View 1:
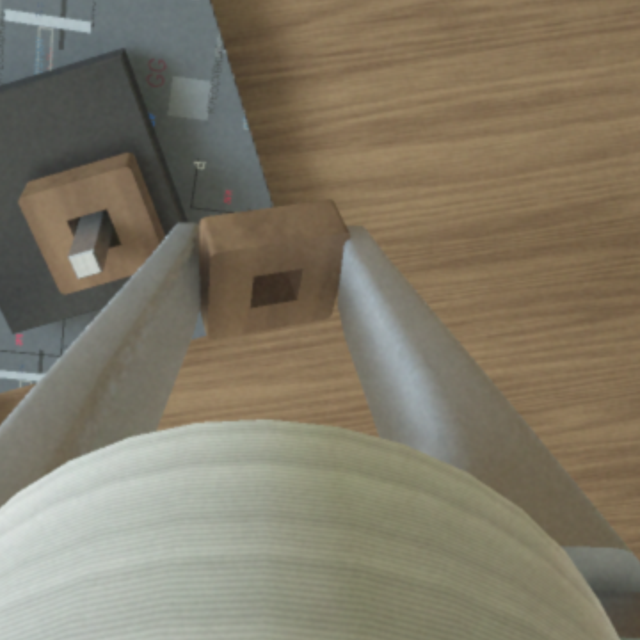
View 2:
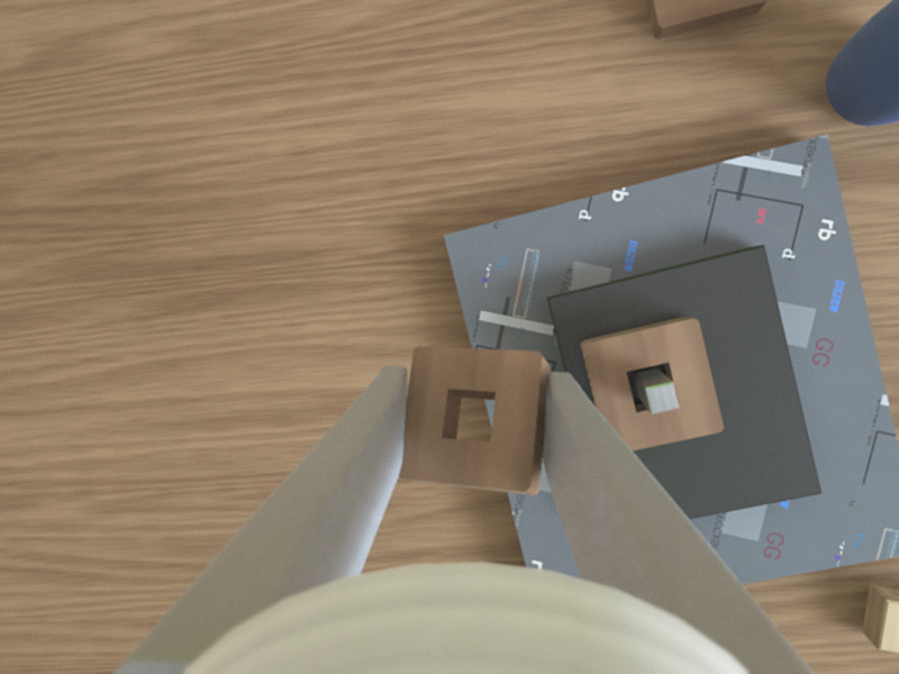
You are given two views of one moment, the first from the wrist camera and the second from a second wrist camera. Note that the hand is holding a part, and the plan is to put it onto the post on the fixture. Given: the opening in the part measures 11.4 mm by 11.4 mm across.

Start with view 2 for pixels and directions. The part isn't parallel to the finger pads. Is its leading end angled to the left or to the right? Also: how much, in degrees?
Right, 17°
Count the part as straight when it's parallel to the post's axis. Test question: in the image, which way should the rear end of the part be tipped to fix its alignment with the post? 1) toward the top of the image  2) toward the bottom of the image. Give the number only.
2
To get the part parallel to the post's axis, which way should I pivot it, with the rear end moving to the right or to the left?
Right
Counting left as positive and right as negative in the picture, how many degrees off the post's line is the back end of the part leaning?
11°
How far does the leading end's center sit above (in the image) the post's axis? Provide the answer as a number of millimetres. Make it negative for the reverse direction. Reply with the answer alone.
-5.4
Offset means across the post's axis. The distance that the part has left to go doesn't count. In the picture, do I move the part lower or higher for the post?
Move it higher in the picture.
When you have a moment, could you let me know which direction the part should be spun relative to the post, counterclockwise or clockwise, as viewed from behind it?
Counterclockwise
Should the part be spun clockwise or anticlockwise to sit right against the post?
anticlockwise
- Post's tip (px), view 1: (85, 265)
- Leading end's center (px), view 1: (263, 253)
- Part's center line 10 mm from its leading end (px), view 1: (275, 286)
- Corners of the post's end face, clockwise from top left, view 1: (70, 258), (92, 252), (100, 271), (78, 278)
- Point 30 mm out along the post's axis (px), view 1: (65, 337)
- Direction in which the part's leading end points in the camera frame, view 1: [-0.25, -0.68, 0.69]
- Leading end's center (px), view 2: (481, 422)
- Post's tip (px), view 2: (662, 398)
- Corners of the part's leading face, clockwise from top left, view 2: (428, 357), (551, 362), (539, 495), (412, 482)
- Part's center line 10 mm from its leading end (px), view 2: (469, 415)
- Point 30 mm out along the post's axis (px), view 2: (686, 422)
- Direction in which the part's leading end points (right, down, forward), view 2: [0.30, 0.28, 0.91]
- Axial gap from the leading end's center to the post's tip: 9.1 mm
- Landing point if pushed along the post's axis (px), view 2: (484, 415)
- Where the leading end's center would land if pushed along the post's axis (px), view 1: (260, 235)
